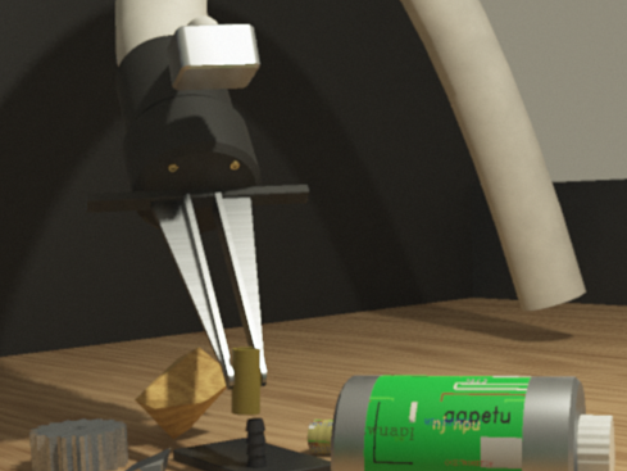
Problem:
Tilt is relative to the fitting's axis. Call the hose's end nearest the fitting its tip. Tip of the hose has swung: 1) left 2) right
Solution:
1

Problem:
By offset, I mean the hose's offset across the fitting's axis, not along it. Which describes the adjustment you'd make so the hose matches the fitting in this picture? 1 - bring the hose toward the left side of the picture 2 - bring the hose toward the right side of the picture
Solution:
2
